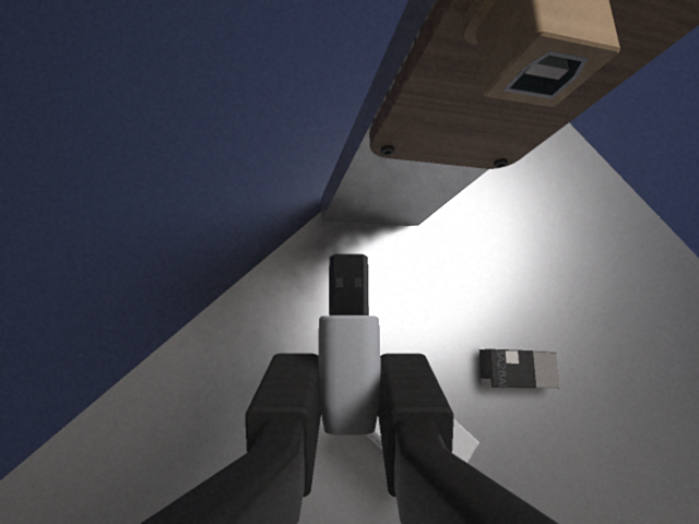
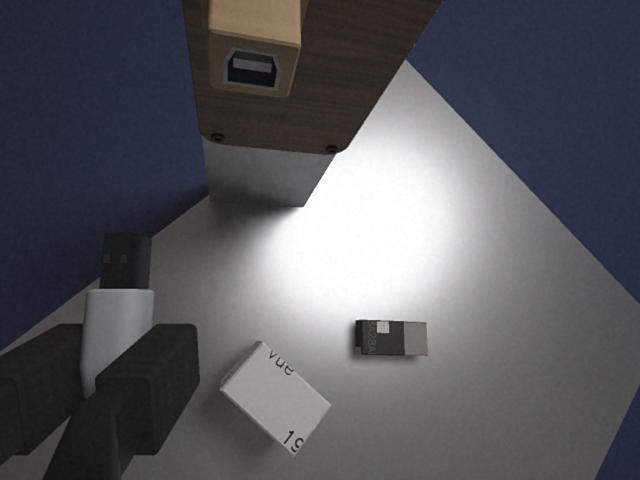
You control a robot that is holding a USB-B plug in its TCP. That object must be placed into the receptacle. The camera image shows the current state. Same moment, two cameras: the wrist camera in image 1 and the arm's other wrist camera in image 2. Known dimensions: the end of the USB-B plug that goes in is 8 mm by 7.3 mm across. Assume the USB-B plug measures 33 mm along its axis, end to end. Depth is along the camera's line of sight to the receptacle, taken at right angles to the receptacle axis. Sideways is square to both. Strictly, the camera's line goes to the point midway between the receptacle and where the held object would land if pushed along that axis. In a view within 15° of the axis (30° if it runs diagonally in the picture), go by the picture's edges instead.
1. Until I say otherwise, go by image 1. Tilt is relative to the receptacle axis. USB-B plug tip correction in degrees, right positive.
-2

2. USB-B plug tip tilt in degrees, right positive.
2

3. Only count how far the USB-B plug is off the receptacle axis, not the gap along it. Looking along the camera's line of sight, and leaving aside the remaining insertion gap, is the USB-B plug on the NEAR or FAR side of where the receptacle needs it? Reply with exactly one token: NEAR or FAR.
FAR

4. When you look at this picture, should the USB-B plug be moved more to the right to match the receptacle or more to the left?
right

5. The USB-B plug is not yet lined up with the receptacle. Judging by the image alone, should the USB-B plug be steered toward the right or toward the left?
Toward the right

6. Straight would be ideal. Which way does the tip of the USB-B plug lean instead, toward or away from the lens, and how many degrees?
Toward the lens, 5°
